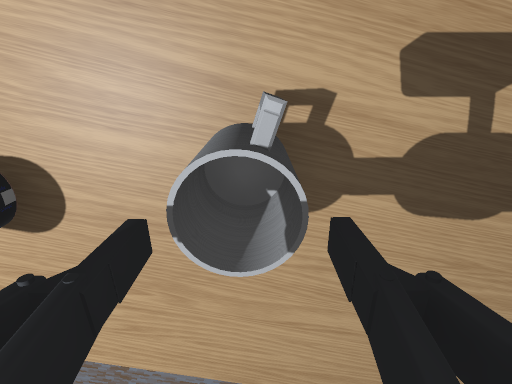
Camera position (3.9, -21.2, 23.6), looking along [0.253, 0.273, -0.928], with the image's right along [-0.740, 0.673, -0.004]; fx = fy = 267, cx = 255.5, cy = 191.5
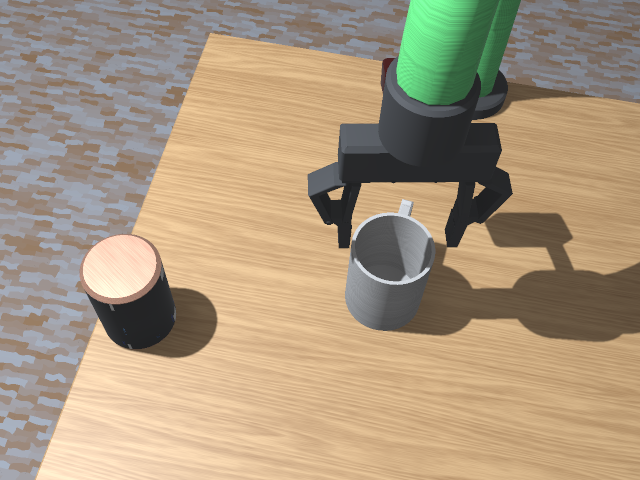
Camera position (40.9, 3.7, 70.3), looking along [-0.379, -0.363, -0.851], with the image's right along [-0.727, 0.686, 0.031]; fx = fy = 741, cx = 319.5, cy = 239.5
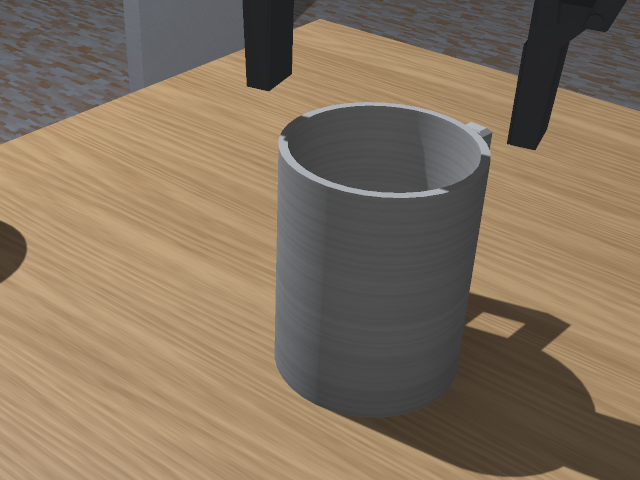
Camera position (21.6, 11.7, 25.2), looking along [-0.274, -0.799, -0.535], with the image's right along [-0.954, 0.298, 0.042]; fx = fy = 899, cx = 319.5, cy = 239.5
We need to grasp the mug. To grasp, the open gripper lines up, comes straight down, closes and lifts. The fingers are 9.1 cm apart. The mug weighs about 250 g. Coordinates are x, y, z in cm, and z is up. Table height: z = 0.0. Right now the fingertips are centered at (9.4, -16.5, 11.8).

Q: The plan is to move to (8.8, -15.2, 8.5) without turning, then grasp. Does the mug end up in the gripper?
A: No
